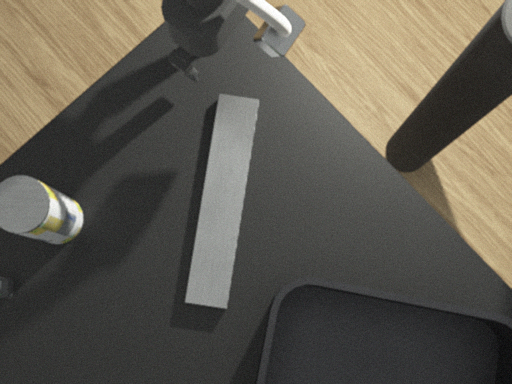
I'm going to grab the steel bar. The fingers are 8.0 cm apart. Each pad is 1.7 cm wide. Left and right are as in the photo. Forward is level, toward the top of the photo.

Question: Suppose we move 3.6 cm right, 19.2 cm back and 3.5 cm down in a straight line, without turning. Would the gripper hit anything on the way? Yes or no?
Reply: Yes
